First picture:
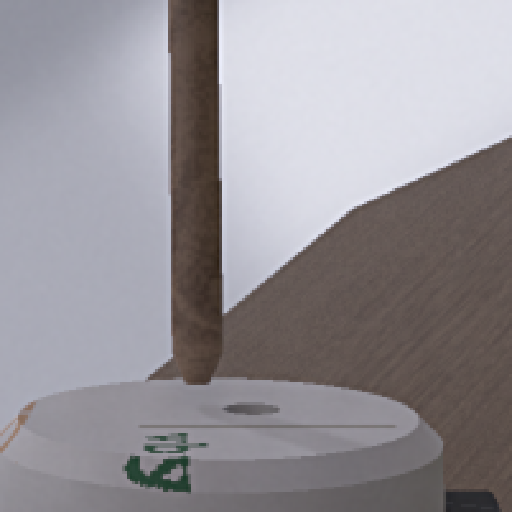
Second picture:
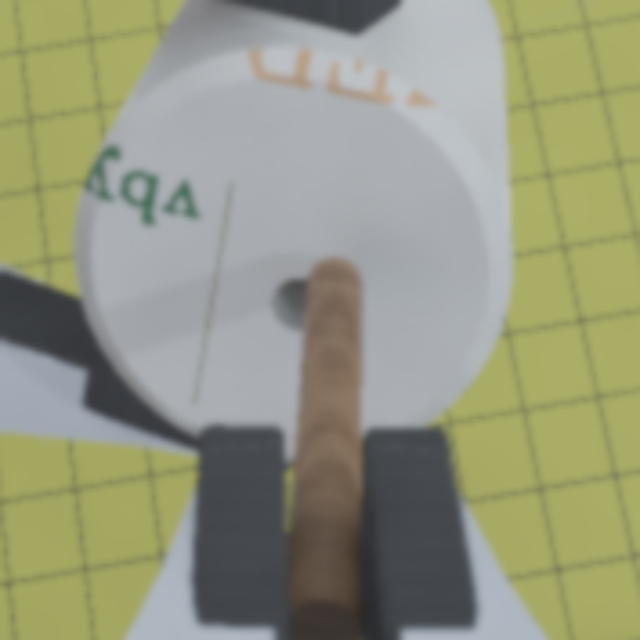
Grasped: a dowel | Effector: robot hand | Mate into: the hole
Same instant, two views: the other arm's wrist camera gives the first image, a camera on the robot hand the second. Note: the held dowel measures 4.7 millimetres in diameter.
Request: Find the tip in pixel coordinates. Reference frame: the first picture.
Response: x=197, y=383

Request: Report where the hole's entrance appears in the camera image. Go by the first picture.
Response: x=251, y=409

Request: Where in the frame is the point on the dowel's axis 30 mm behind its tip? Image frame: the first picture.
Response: x=194, y=51

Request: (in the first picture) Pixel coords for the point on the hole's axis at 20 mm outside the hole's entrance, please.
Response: x=250, y=180

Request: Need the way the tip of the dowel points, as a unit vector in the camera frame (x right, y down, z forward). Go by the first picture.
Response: [0.01, 0.99, -0.12]

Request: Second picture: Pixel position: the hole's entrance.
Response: x=300, y=304

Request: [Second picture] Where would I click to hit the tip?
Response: x=335, y=269

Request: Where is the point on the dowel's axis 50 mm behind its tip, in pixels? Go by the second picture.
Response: x=321, y=620

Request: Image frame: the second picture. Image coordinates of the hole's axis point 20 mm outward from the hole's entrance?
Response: x=276, y=417

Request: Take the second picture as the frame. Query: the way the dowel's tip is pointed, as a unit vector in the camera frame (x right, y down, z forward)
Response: [0.06, -0.19, 0.98]

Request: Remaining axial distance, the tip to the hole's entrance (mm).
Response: 1.8 mm

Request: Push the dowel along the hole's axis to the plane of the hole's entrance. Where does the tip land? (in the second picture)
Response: x=337, y=260

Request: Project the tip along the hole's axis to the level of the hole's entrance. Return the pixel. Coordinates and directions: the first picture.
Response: x=197, y=403

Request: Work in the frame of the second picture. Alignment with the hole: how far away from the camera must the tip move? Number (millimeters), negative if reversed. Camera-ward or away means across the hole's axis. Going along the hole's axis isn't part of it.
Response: 4.7

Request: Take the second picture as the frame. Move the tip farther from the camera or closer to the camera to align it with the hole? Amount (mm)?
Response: Farther, 4.7 mm

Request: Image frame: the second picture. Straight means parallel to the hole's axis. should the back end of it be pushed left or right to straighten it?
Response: left

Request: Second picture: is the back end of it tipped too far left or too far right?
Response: right

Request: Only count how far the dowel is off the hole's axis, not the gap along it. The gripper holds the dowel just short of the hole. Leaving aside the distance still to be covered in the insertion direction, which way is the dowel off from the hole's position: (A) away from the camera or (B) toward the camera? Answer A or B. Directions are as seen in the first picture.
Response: A

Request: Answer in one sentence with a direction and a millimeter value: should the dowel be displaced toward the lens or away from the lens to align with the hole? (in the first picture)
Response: It should be displaced 2.2 mm toward the lens.
